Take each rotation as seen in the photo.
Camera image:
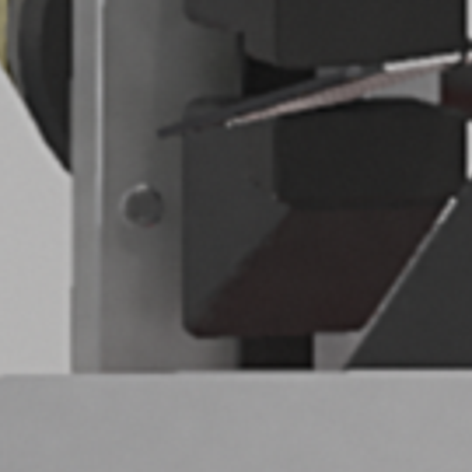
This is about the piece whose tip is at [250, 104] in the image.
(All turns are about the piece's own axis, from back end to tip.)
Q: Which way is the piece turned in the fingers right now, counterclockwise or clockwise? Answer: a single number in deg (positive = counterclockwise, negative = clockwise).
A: +18
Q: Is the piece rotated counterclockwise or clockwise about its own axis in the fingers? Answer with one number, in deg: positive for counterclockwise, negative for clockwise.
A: +18
